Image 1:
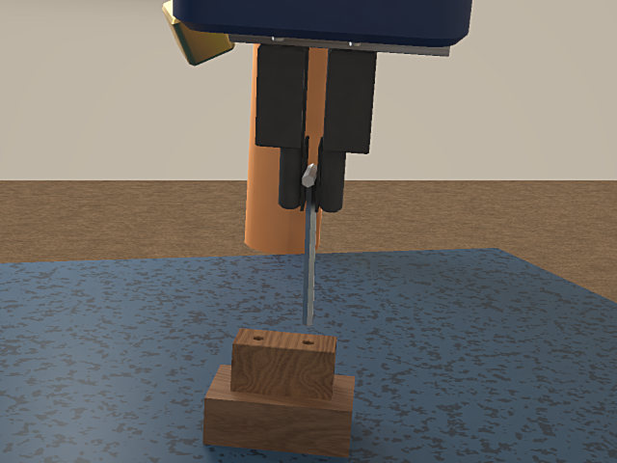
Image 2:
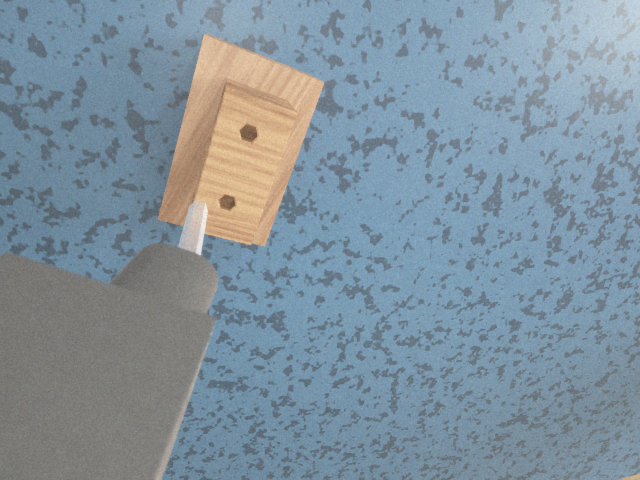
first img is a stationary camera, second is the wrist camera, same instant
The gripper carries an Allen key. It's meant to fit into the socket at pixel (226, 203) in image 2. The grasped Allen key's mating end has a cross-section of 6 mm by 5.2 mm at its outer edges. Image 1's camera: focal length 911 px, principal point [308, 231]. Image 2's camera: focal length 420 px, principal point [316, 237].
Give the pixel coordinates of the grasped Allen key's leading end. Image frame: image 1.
[307, 324]

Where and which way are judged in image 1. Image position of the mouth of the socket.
[308, 342]

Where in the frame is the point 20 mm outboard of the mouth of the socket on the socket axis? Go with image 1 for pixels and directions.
[311, 306]

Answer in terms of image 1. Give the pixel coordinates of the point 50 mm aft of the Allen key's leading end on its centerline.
[310, 229]

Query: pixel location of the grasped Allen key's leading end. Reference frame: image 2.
[198, 208]

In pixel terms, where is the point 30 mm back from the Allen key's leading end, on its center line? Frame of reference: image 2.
[190, 247]

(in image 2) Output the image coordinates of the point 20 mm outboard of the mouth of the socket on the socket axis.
[226, 226]

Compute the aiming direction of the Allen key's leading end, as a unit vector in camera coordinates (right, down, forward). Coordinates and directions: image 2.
[-0.17, -0.41, 0.90]

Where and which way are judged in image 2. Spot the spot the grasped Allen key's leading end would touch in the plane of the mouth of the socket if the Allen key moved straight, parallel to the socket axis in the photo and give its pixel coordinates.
[201, 194]

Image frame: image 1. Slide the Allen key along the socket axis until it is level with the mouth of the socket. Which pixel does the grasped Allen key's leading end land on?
[305, 348]

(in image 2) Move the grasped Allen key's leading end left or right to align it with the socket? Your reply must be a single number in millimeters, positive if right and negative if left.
+9.2

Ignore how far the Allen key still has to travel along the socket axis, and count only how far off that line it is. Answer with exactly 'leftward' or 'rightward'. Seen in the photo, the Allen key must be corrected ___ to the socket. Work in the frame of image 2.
rightward

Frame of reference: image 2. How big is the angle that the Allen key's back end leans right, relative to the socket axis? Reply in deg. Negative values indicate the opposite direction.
-0.9

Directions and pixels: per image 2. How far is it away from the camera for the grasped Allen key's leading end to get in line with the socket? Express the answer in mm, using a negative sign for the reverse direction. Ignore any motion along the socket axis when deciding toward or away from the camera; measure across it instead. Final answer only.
+2.5

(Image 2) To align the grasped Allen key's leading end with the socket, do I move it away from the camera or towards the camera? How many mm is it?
Away, 2.5 mm

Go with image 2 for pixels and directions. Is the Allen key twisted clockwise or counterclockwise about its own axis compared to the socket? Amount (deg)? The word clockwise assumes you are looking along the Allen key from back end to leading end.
0.0°
